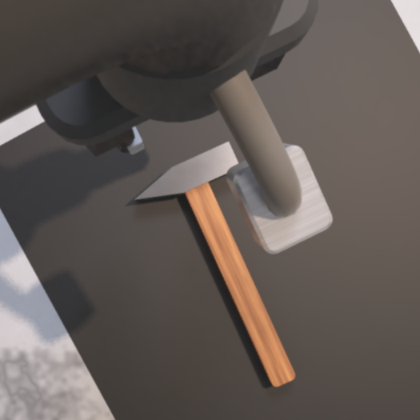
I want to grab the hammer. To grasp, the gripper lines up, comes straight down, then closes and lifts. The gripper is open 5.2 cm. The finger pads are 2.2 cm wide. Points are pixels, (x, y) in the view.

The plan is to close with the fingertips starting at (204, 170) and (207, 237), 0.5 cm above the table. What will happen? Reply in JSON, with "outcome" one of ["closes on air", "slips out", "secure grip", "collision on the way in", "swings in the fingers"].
{"outcome": "collision on the way in"}
